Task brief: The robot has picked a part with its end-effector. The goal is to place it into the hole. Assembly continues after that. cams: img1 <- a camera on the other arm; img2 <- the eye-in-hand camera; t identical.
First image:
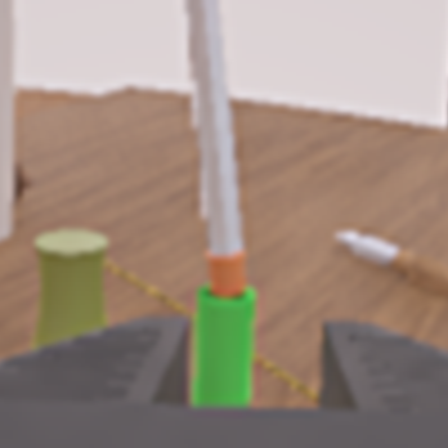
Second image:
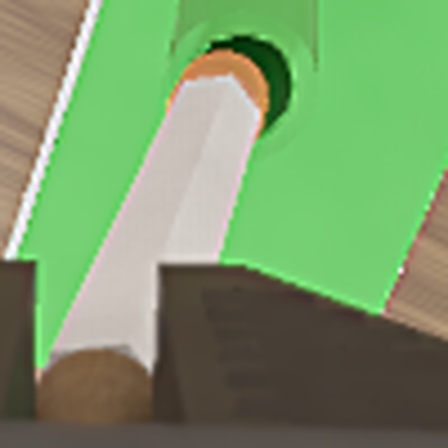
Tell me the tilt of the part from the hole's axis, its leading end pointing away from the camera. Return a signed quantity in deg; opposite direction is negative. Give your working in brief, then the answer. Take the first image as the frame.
If it were straight, the part would be seen about 70° from end-on
It's seen about 68° from end-on
Its tail end leans 70 - 68 = 2° toward the camera, so its leading end points away from the camera
So: 2
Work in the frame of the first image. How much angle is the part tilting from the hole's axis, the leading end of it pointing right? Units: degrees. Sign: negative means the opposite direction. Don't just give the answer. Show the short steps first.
Leading end at (228, 292)
50 mm back along its center line: (209, 80)
If it were straight, that would be at (237, 77)
The difference has a component of 28.6 px left
At about 4.65 px/mm, that's 28.6 / 4.65 = 6.2 mm
Its tail end leans asin(6.2 / 50) = 7° that way, so its leading end points right
So: 7
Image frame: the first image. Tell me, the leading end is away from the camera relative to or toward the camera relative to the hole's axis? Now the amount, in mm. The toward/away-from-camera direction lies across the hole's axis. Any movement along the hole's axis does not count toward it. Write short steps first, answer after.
The first image: leading end at (228, 292), hole at (226, 293)
The second image: leading end at (222, 96), hole at (240, 88)
Let g be the gap along the axis, d the offset away from the first image's camera, and s the offset to the right in the first image
s ≈ 0.5 mm
In the first image it looks 0.2 mm out along the axis: 0.94 g + 0.34 d = 0.2
In the second image it looks -1.6 mm across the axis (right is positive): 1.0 d + 0.03 s = -1.6
Solving: g = 0.8 mm, d = -1.6 mm
So: Toward, 1.6 mm
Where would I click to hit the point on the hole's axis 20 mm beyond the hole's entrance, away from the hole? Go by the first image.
(229, 210)
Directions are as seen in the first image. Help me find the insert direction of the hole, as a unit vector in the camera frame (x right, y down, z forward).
[-0.03, 0.87, 0.49]
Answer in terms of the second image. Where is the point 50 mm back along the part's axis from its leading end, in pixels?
(167, 235)
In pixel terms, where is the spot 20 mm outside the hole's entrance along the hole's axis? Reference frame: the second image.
(233, 164)
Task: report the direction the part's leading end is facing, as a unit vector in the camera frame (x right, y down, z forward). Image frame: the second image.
[0.19, -0.39, 0.90]
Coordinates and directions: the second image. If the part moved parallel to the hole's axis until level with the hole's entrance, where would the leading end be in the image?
(222, 93)
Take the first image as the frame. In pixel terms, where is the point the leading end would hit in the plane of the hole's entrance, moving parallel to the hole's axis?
(228, 295)
